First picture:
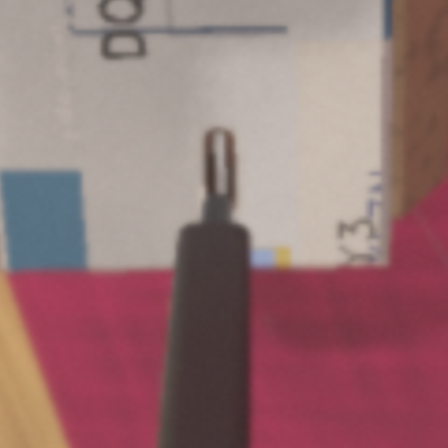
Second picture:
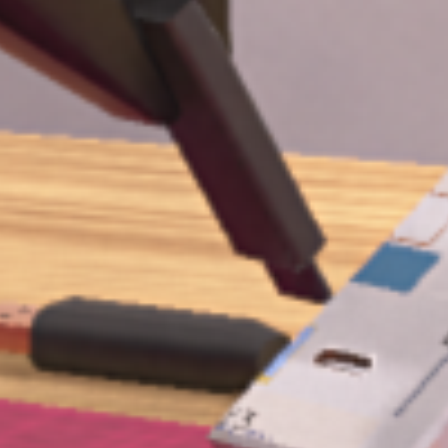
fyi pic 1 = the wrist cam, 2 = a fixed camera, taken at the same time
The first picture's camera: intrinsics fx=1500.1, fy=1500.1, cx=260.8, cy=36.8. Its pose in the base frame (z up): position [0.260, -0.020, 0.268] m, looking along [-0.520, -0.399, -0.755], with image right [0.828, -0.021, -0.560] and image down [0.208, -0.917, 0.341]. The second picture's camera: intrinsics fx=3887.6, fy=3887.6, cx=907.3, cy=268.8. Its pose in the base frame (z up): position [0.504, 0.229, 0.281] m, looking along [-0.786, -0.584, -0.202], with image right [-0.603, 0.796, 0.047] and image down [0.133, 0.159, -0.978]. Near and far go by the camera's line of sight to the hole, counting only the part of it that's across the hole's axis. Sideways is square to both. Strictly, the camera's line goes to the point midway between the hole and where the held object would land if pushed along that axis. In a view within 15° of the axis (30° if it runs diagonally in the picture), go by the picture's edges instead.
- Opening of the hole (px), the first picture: (220, 172)
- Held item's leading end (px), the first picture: (217, 237)
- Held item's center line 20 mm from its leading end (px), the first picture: (209, 394)
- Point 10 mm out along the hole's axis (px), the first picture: (217, 233)
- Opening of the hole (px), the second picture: (343, 361)
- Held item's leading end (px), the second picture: (306, 294)
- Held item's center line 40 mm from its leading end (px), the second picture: (159, 21)
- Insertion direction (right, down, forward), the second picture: [0.30, 0.74, 0.61]
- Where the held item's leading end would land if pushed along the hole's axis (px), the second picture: (342, 362)
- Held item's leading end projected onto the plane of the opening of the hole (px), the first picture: (221, 172)
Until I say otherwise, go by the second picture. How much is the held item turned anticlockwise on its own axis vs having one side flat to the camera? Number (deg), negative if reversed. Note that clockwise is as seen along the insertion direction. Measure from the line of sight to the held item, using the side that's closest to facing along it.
31
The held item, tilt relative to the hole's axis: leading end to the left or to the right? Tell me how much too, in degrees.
0 degrees
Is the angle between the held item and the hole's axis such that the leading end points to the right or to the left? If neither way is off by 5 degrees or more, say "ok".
ok
